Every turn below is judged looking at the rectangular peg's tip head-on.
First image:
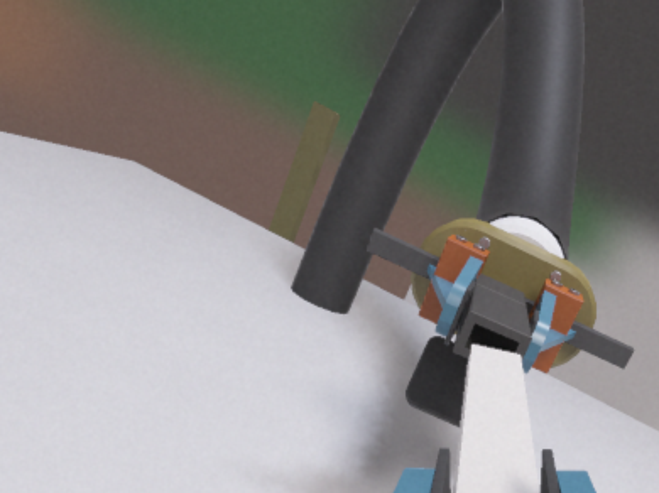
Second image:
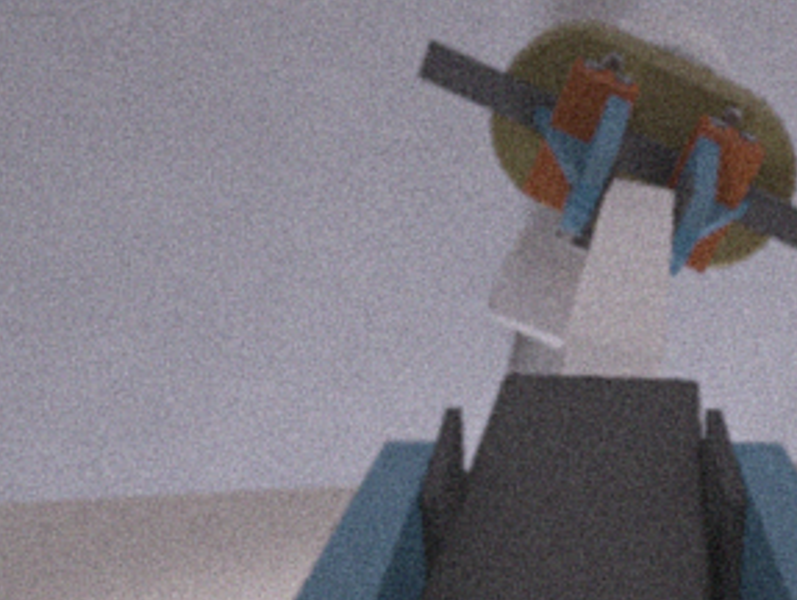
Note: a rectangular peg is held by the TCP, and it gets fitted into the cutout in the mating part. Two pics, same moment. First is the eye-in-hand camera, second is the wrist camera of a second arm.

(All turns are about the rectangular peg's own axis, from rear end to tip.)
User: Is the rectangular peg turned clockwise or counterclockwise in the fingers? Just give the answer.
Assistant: counterclockwise
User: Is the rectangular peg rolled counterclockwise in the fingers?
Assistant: yes
